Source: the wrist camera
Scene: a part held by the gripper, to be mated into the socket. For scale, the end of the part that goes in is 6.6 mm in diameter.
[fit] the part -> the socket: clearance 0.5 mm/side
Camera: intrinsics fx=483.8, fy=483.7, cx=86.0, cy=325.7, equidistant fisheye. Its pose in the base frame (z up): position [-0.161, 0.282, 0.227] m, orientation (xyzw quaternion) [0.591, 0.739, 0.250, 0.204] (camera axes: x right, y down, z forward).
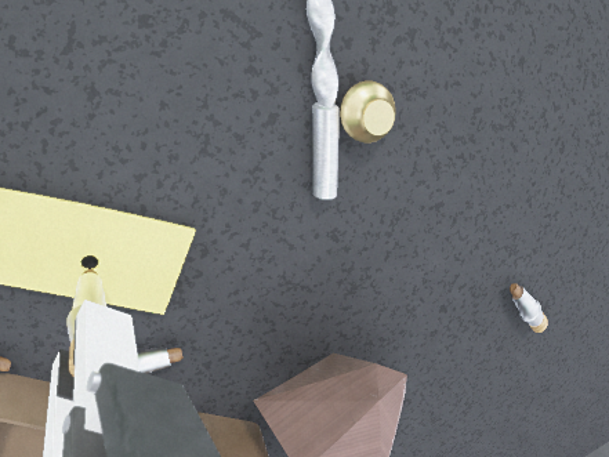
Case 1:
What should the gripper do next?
It's lined up and straight, so slide it straight in.
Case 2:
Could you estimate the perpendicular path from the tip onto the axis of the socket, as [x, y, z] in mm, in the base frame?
[0.0, 0.0, 0.0]
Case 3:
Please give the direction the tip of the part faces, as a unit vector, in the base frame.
[0.00, 0.00, -1.00]
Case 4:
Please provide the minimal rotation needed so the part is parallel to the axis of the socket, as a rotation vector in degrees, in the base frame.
[0, 0, 0]
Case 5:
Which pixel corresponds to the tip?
(89, 274)
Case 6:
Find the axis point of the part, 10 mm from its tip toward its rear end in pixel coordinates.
(89, 287)
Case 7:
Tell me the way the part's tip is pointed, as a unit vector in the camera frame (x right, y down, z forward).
[0.01, -0.61, 0.79]
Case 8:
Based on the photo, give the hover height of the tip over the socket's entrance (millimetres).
8.3 mm
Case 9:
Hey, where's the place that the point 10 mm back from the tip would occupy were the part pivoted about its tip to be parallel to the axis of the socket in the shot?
(89, 287)
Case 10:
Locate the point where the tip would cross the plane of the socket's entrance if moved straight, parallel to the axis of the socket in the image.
(89, 263)
